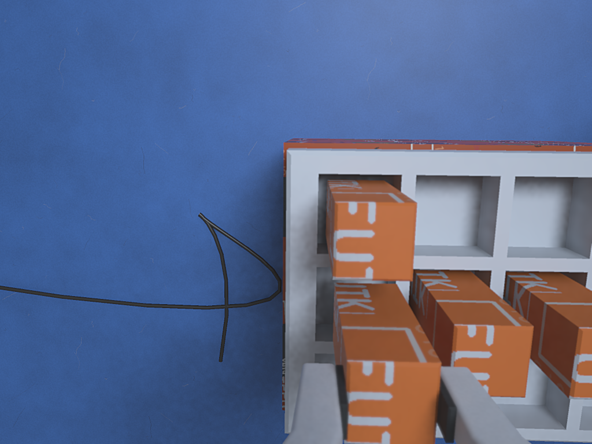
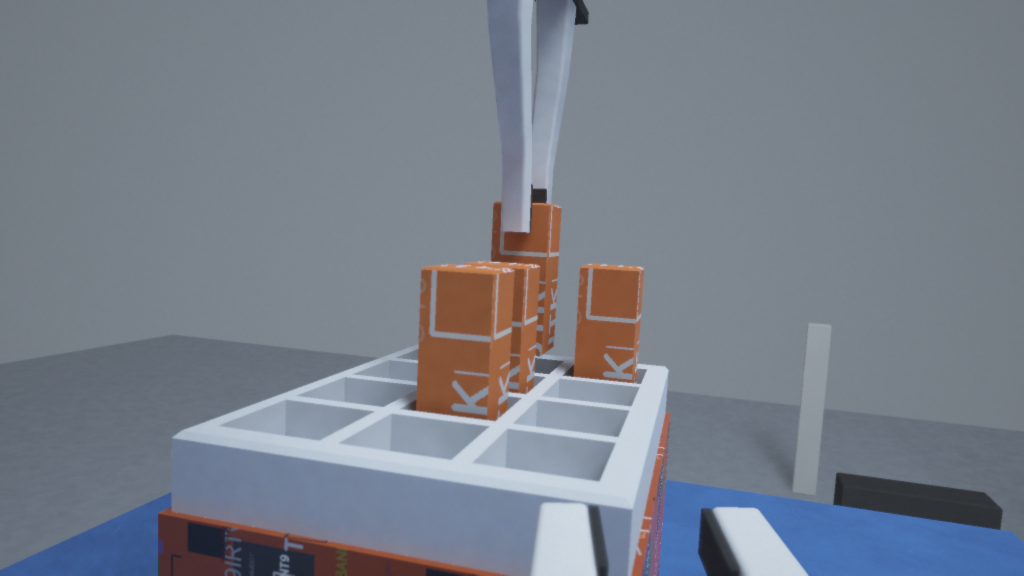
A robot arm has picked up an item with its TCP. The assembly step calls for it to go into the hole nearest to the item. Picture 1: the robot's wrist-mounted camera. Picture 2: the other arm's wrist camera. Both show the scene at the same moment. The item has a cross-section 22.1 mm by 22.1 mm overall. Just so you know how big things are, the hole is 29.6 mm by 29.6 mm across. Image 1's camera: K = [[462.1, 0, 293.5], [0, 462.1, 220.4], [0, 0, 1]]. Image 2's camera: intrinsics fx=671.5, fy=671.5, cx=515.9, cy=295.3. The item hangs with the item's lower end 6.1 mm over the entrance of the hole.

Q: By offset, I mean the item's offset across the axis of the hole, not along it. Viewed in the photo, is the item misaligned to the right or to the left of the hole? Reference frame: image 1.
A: Right

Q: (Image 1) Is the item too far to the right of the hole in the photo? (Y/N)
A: Y
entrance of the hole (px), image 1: (355, 305)
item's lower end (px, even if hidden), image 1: (364, 311)
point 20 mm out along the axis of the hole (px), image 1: (361, 327)
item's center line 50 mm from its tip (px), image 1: (386, 386)
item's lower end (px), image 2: (521, 349)
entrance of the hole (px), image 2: (521, 363)
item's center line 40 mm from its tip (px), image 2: (526, 250)
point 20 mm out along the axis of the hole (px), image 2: (524, 314)
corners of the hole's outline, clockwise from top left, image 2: (475, 366), (497, 354), (564, 361), (549, 374)
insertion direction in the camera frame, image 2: [-0.05, 0.99, 0.10]
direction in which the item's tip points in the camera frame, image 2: [-0.05, 0.99, 0.09]
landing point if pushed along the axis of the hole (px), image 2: (520, 364)
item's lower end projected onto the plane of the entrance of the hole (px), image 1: (362, 305)

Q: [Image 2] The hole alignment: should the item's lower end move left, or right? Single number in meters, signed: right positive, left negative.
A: 0.0005

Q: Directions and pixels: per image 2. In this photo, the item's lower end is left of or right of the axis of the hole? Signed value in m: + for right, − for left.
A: -0.0005
